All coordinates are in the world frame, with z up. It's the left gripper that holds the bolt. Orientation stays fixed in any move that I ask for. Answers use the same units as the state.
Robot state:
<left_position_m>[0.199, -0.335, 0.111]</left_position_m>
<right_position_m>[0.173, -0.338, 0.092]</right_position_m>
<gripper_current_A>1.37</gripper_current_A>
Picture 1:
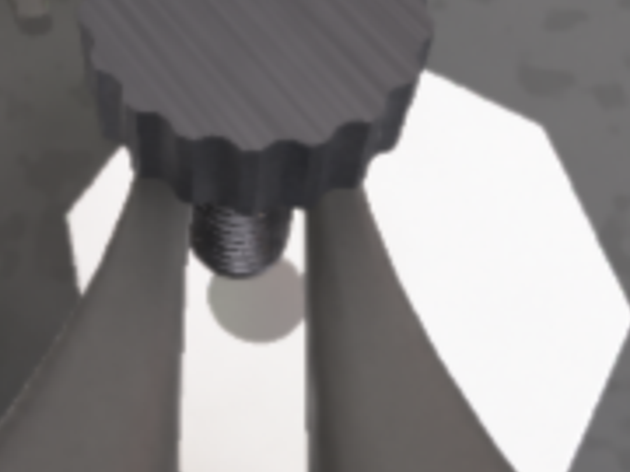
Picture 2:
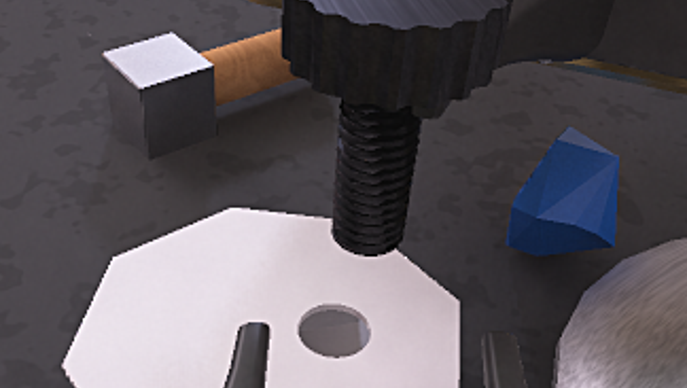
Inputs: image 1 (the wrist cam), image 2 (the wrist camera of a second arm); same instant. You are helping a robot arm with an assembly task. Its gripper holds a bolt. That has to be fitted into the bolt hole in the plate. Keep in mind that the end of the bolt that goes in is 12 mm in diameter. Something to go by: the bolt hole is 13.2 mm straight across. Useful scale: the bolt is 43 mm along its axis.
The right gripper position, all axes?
[0.173, -0.338, 0.092]
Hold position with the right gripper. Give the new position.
[0.173, -0.338, 0.092]
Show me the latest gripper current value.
1.37 A
